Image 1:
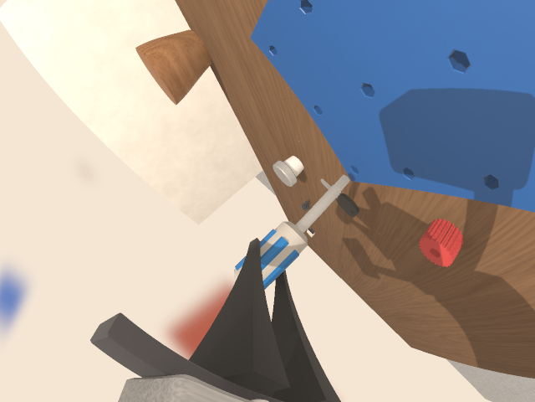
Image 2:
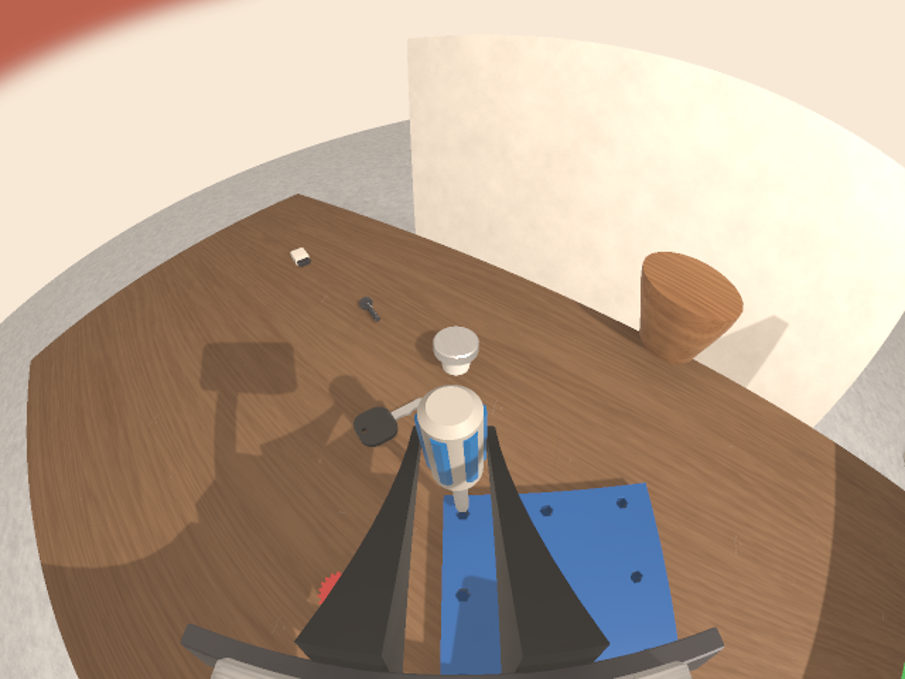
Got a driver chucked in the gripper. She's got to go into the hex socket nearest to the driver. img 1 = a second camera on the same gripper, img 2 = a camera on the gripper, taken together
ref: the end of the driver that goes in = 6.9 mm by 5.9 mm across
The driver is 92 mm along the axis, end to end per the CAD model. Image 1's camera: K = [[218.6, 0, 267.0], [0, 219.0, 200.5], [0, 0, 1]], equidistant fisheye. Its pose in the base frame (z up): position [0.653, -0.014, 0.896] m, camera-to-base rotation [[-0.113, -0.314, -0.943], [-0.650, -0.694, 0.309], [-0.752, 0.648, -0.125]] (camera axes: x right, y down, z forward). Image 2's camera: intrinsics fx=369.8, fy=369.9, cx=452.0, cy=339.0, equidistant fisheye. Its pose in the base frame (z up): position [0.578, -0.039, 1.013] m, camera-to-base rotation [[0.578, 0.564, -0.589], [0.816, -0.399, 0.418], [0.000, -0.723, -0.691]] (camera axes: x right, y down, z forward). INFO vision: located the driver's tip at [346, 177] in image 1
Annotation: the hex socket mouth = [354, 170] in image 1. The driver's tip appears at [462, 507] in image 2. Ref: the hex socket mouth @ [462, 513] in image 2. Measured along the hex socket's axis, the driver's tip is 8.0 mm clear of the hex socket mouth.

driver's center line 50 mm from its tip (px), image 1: [293, 235]
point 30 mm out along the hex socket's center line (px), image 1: [323, 200]
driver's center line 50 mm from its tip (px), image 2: [457, 465]
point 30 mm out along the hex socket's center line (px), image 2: [464, 492]
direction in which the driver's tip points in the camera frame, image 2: [0.06, 0.71, 0.70]
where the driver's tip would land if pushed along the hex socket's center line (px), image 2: [462, 512]
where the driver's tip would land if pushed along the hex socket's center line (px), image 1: [354, 170]
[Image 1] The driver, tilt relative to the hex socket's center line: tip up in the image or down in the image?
up
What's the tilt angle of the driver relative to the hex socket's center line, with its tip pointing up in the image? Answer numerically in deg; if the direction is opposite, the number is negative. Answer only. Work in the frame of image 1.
4
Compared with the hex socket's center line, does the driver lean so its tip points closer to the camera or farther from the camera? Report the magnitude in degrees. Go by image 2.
farther, 1 degree
